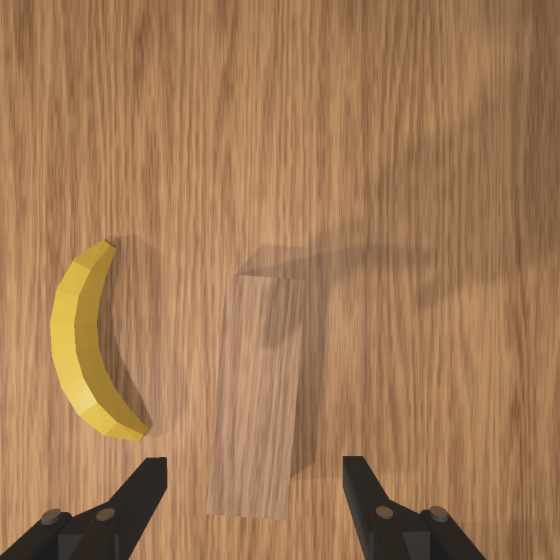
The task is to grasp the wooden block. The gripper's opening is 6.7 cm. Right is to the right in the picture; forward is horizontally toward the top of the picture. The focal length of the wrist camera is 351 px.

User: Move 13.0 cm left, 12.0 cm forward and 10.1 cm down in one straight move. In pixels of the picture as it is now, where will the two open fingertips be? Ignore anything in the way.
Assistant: (21, 209) and (121, 208)

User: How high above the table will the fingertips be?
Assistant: 1.9 cm

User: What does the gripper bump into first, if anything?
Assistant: Nothing

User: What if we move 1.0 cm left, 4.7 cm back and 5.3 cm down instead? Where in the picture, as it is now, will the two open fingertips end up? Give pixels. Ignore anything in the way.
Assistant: (180, 506) and (305, 505)

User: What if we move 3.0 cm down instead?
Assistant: (188, 436) and (330, 435)

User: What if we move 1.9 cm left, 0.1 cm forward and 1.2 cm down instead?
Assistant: (130, 455) and (291, 454)

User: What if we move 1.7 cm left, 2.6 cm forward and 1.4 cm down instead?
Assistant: (137, 392) and (296, 391)
